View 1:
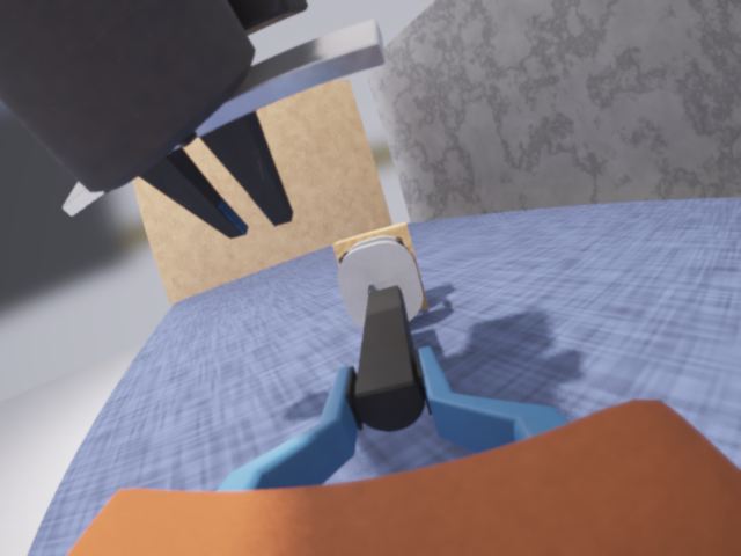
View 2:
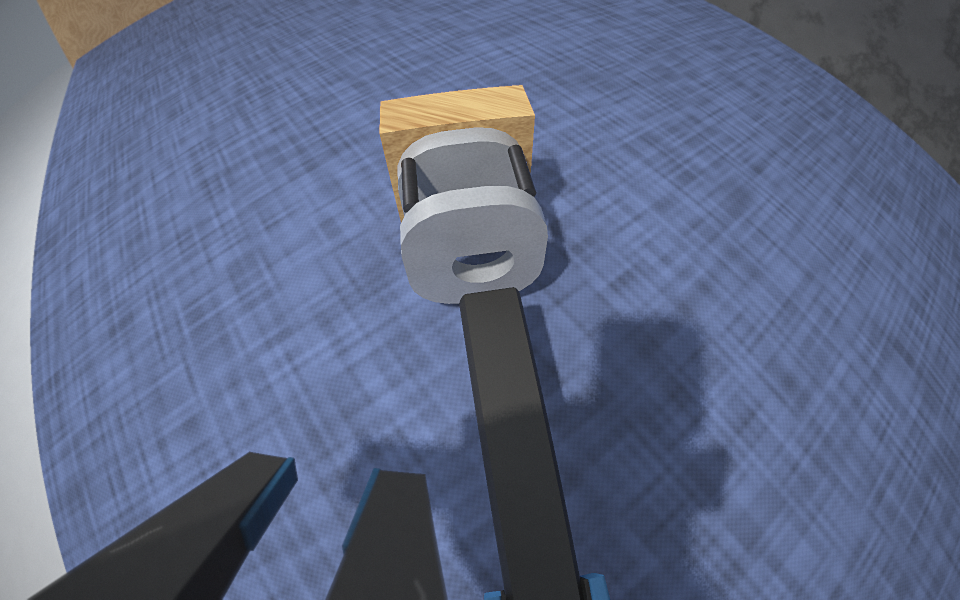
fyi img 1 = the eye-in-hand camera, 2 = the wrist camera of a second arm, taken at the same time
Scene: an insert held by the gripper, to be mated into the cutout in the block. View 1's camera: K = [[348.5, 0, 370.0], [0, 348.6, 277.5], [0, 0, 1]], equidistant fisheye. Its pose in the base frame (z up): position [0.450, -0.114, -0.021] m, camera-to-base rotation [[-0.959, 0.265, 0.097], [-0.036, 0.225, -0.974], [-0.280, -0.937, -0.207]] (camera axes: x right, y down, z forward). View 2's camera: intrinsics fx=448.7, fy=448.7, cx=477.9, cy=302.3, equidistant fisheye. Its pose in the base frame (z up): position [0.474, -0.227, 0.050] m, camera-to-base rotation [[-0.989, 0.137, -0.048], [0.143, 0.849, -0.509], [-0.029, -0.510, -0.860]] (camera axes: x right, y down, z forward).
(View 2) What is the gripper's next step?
It's lined up and straight, so push it straight in.
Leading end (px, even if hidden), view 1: (385, 297)
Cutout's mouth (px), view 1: (385, 291)
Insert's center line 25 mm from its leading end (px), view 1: (386, 311)
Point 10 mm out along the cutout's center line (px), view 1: (385, 296)
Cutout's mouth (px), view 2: (483, 265)
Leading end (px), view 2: (489, 298)
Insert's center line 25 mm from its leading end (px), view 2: (502, 369)
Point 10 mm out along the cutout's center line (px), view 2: (487, 289)
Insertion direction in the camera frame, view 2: [-0.14, -0.85, 0.51]
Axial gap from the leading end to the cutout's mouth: 13.4 mm
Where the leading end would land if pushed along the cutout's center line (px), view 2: (483, 264)
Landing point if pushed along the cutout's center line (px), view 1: (385, 291)
